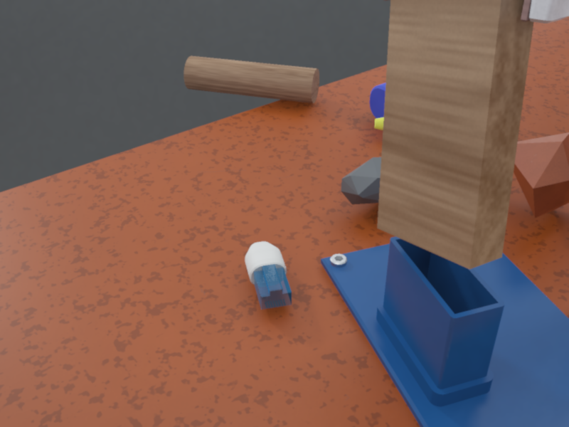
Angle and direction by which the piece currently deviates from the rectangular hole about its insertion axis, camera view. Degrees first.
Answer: 17° counterclockwise
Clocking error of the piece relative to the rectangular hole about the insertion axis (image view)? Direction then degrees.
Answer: CCW 17 deg
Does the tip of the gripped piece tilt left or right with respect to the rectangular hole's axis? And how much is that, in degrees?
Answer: Right, 3 degrees
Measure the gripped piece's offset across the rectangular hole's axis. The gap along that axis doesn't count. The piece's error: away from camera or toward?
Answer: Toward the camera.
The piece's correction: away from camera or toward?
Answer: Away from the camera.
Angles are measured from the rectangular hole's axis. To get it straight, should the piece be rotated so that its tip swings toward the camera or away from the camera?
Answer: Away from the camera
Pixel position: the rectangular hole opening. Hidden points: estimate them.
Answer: (443, 269)
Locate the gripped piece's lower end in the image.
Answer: (436, 242)
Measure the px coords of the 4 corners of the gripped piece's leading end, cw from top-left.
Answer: (377, 228), (408, 219), (501, 257), (469, 269)
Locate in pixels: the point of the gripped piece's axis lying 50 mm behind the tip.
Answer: (452, 73)
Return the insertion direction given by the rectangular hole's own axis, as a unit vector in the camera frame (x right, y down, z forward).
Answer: [0.01, 0.82, 0.57]
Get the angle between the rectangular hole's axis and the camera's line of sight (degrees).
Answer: 52 degrees
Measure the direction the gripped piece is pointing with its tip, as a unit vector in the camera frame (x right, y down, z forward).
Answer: [0.00, 0.94, 0.35]
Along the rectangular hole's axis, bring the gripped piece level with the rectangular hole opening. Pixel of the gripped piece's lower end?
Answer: (431, 269)
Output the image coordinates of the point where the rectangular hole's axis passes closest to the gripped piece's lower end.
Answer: (448, 241)
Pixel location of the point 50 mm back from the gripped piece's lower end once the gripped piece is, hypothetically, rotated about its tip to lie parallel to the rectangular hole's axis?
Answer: (461, 85)
